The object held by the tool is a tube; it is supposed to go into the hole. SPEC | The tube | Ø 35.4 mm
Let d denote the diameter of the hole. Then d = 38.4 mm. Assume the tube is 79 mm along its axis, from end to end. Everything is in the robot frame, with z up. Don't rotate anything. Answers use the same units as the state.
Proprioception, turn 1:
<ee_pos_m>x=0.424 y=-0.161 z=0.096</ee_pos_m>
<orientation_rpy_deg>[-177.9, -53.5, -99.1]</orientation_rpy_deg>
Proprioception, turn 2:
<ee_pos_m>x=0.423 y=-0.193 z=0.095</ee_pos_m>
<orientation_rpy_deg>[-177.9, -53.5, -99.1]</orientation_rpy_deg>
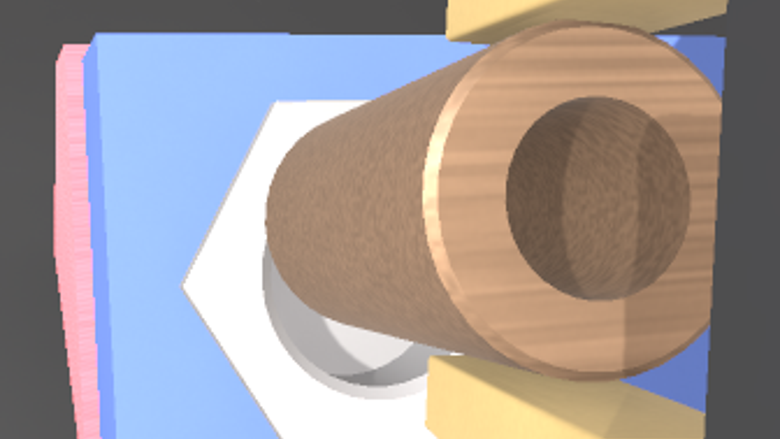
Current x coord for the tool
0.423

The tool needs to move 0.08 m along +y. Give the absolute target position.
x=0.423 y=-0.113 z=0.095

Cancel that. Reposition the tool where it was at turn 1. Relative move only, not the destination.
x=0.001 y=0.032 z=0.001
